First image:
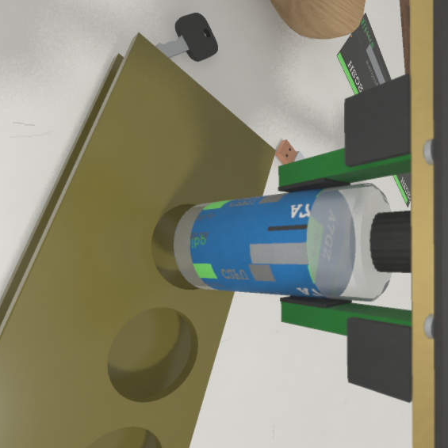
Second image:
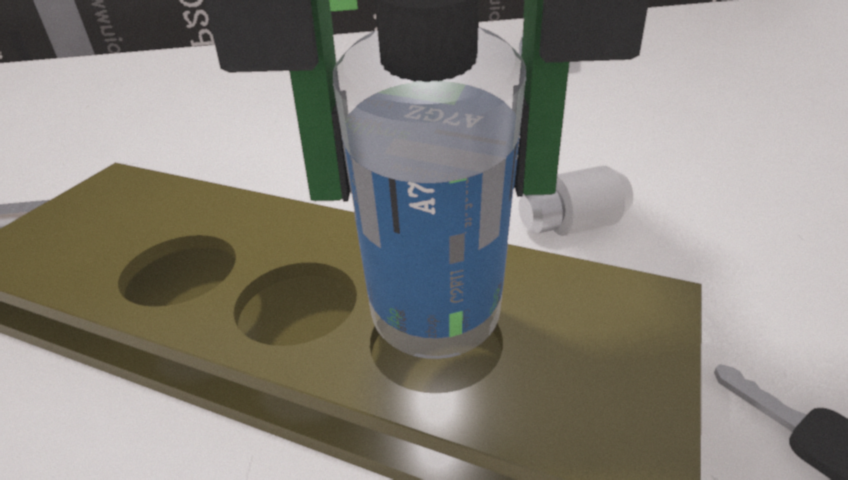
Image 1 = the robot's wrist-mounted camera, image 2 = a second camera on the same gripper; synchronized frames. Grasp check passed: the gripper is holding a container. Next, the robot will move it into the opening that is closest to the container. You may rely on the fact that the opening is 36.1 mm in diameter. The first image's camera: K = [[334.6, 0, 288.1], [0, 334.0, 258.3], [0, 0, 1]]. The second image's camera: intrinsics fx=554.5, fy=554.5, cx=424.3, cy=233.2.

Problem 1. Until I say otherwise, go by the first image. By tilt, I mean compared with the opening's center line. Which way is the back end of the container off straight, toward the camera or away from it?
Away from the camera, by 9.2°.
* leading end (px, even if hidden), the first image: (205, 246)
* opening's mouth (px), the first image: (193, 247)
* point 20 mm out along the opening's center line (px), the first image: (221, 246)
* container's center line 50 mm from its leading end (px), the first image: (316, 243)
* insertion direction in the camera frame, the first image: [-0.74, -0.01, 0.68]
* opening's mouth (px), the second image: (436, 339)
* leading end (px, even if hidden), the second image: (435, 307)
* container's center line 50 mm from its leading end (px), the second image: (431, 152)
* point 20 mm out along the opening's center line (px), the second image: (434, 283)
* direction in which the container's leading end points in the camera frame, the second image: [0.03, 0.71, 0.71]
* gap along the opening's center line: 11 mm
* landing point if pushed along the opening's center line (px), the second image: (436, 336)
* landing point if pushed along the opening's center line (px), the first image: (191, 246)
